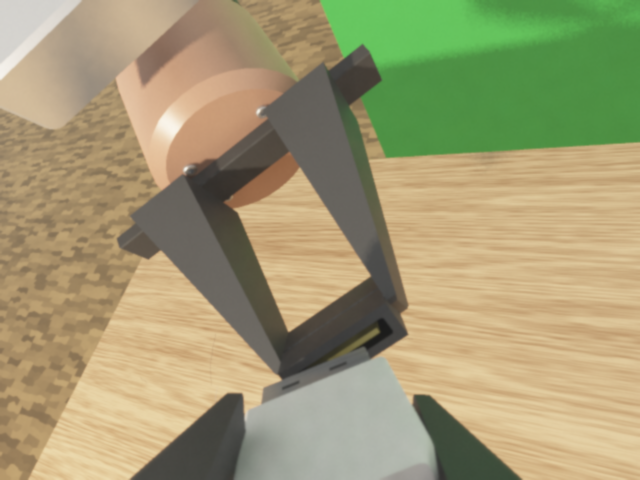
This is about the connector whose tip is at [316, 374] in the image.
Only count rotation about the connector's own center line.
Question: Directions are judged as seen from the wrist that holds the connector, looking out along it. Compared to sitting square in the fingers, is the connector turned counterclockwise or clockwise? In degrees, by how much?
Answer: Counterclockwise, 22°

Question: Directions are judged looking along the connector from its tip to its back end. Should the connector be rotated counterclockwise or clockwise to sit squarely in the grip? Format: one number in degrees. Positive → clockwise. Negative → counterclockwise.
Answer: -22

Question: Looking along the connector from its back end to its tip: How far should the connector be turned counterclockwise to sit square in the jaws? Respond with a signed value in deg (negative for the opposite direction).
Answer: -22
